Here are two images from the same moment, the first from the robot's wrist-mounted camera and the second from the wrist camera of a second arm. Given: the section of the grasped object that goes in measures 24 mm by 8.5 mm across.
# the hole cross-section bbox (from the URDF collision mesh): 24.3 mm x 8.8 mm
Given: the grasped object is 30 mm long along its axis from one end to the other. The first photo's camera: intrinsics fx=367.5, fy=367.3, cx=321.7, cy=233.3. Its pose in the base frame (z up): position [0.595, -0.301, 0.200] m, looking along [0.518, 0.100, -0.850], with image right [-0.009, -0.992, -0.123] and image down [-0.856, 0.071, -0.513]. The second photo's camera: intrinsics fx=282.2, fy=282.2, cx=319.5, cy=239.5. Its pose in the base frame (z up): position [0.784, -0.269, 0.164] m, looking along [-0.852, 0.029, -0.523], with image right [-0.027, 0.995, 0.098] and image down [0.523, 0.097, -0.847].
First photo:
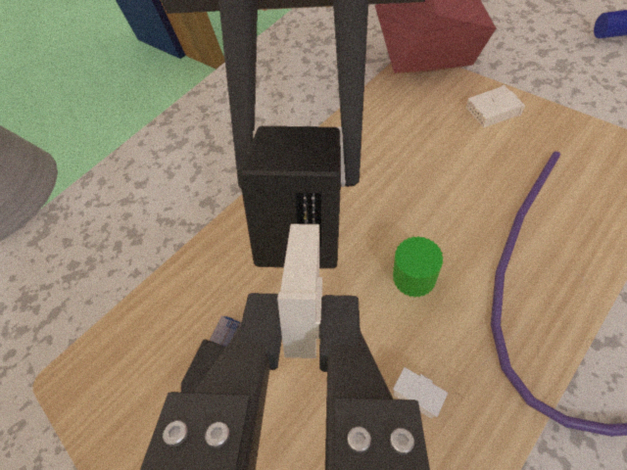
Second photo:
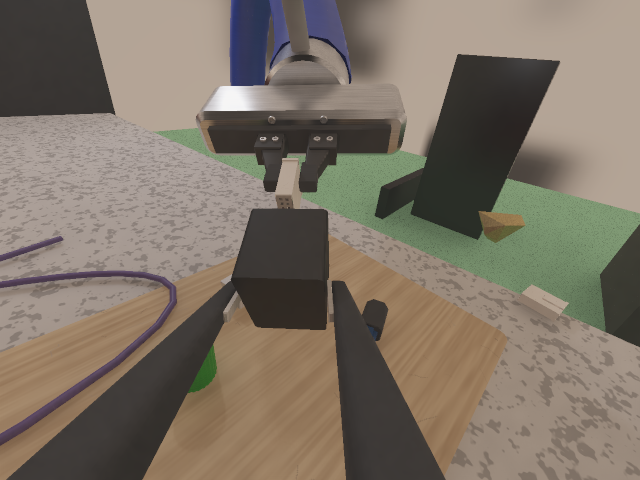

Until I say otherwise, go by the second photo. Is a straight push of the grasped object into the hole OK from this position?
Yes. It's lined up and straight, so push it straight in.
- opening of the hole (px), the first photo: (309, 221)
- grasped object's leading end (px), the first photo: (306, 253)
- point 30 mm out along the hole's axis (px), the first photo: (303, 284)
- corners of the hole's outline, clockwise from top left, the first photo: (295, 192), (321, 193), (321, 247), (298, 246)
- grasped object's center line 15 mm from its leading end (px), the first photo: (302, 288)
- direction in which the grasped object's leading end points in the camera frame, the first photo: [0.03, -0.64, 0.77]
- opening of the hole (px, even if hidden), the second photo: (281, 236)
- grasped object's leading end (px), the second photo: (286, 212)
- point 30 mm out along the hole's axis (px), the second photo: (289, 195)
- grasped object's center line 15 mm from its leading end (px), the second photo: (289, 193)
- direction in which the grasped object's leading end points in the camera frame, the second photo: [-0.06, 0.77, -0.64]
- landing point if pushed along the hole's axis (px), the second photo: (281, 236)
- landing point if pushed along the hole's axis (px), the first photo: (309, 221)
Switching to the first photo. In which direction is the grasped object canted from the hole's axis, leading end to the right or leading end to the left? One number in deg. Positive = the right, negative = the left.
0.0
